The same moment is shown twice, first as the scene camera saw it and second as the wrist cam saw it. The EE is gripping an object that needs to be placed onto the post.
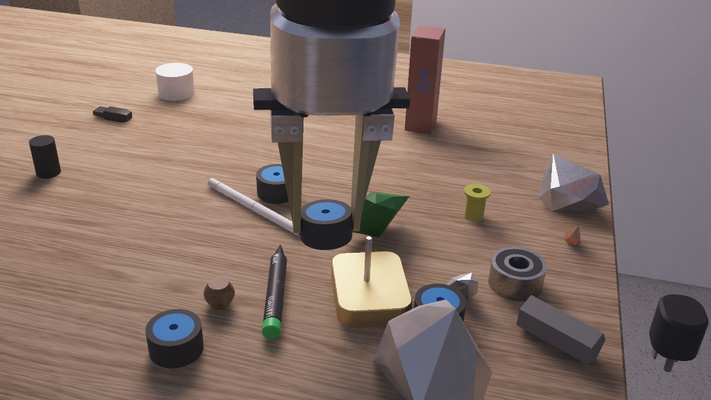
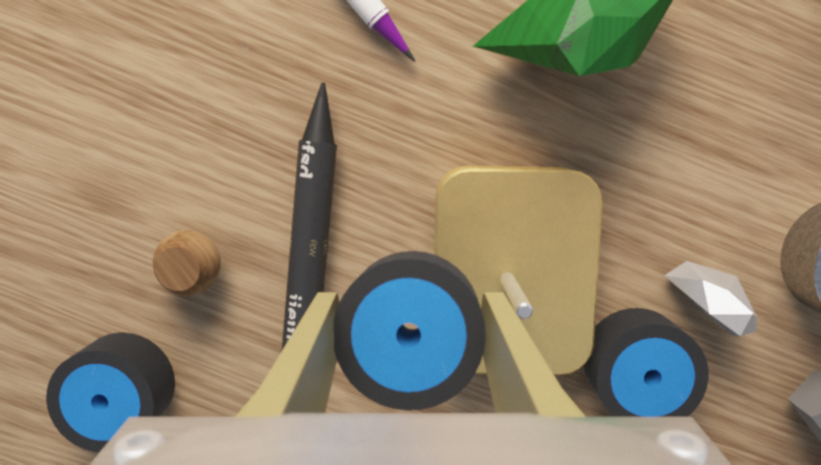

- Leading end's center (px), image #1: (326, 237)
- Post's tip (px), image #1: (368, 237)
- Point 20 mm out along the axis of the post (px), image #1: (370, 211)
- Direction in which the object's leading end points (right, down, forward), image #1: [0.01, 0.89, 0.46]
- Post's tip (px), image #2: (524, 311)
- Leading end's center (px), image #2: (412, 318)
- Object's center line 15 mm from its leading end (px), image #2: (409, 331)
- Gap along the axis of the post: 0.0028 m
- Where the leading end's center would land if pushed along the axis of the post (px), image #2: (412, 314)
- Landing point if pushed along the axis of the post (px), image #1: (326, 241)
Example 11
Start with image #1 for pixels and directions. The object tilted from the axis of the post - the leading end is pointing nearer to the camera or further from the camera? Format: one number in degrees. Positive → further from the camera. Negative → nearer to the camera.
-5
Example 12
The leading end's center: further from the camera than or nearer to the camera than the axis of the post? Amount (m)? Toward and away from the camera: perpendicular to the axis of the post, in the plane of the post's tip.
Nearer, 0.0048 m
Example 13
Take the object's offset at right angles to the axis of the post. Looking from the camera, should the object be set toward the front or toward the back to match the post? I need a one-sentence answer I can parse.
It should be set toward the back.
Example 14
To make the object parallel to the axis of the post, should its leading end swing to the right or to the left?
Left
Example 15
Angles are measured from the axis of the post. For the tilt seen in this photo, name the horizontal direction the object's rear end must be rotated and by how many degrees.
Right, 2°
